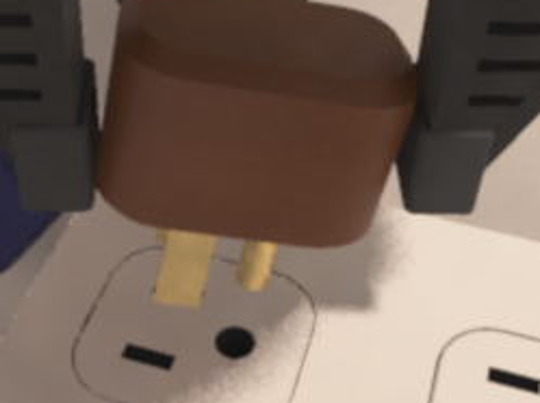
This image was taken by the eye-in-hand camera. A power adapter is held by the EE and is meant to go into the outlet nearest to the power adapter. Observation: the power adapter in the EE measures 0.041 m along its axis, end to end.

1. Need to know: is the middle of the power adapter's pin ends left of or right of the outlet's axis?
Right

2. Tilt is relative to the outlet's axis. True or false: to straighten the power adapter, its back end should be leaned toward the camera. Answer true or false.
true

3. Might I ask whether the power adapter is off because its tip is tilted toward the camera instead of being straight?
Yes

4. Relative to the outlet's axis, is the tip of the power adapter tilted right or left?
Left

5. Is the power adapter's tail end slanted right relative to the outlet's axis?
Yes

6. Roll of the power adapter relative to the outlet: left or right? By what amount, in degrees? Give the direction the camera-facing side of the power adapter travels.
18° right

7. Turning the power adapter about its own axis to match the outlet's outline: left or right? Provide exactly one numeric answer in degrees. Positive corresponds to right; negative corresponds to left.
-18

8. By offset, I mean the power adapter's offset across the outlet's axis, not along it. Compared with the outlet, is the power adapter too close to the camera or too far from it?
Too far

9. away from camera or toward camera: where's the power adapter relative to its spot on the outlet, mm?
away from camera, 4.5 mm
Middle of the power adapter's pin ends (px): x=211, y=276
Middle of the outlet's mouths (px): x=196, y=332
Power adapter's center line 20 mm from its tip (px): x=238, y=167
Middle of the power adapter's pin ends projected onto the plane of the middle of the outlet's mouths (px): x=210, y=308
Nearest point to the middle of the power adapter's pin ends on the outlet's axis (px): x=197, y=300
